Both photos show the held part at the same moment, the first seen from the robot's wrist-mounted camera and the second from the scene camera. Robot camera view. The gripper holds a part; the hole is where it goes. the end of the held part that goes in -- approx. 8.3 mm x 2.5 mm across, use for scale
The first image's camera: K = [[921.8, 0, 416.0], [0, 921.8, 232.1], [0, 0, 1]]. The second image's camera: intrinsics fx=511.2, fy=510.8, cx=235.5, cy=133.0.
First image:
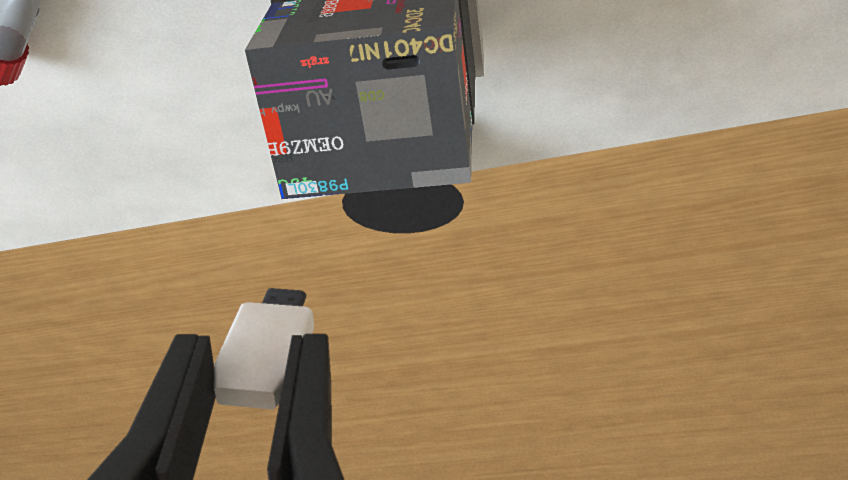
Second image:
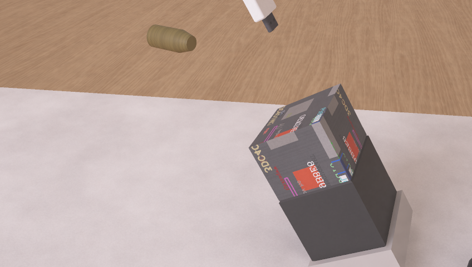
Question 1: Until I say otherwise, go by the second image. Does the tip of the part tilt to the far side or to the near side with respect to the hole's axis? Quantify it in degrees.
far side, 5°

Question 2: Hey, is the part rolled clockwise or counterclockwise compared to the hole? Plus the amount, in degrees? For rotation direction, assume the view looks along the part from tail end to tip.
clockwise, 7°

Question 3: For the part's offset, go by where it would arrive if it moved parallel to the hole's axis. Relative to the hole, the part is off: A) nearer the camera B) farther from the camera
A

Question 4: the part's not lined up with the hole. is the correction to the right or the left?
to the left

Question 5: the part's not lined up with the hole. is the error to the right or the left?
to the right
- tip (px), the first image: (286, 293)
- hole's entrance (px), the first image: (400, 62)
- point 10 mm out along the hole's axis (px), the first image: (397, 80)
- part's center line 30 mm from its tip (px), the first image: (245, 398)
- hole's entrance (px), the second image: (281, 113)
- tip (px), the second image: (273, 28)
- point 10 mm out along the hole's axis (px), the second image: (272, 97)
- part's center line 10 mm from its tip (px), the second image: (262, 8)
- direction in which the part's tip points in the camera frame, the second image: [0.49, 0.81, 0.31]
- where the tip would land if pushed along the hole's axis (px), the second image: (318, 114)
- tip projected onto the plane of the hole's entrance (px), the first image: (319, 184)

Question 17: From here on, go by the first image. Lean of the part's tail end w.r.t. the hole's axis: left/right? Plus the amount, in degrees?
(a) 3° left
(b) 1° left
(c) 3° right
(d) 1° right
a

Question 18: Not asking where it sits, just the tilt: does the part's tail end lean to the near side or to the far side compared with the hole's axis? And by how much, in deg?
far side, 3°

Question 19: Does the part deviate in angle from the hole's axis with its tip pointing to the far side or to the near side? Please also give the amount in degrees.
near side, 3°
